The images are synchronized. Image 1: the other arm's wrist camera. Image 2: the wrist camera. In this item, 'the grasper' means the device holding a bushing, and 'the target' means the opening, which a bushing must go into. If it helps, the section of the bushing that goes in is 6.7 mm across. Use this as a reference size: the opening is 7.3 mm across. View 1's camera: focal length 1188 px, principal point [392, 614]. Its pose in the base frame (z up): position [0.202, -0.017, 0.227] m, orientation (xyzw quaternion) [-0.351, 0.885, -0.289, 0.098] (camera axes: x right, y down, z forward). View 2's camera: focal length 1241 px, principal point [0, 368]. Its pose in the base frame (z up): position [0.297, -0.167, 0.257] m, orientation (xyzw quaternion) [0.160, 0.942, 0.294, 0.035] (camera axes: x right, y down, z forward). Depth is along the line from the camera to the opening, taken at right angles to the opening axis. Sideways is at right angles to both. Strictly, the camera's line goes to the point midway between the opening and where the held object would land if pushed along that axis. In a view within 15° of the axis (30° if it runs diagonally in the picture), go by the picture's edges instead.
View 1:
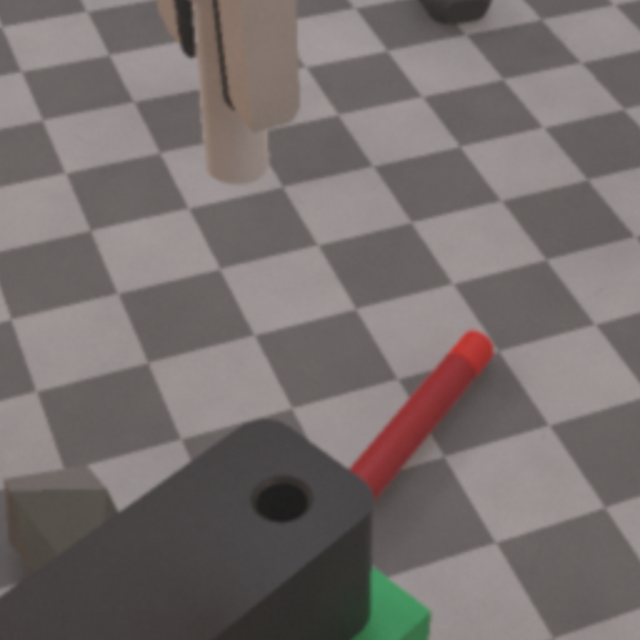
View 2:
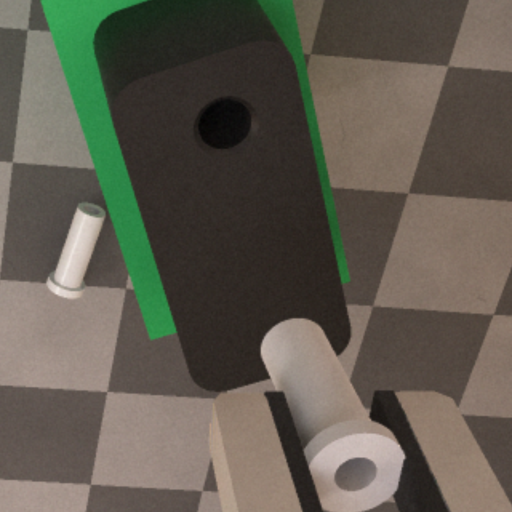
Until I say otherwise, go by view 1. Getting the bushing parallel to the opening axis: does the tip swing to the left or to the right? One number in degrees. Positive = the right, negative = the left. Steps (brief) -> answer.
Tip at [236, 164]
10 mm back along its center line: [232, 76]
If it were straight, that would be at [229, 75]
The difference has a component of 3.2 px to the right
At about 10.14 px/mm, that's 3.2 / 10.14 = 0.3 mm
Its back end leans asin(0.3 / 10) = 2° that way, so its tip points to the left
Answer: 2

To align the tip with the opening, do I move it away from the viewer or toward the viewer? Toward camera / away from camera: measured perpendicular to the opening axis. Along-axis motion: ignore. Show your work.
View 1: tip at [236, 164], opening at [281, 498]
View 2: tip at [293, 346], opening at [226, 127]
Let g be the gap along the axis, d the offset away from view 1's camera, and s the offset to the right in view 1
s ≈ -2.2 mm
In view 1 it looks 35.3 mm out along the axis: 0.66 g + 0.75 d + 0.01 s = 35.3
In view 2 it looks 23.1 mm out along the axis: 0.44 g - 0.68 d - 0.59 s = 23.1
Solving: g = 51.8 mm, d = 1.5 mm
Answer: toward
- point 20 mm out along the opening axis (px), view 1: [274, 394]
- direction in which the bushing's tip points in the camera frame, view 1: [-0.06, 0.56, 0.82]
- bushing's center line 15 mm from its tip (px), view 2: [335, 432]
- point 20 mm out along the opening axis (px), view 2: [255, 192]
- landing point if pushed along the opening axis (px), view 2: [208, 137]
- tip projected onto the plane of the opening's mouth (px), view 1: [265, 491]
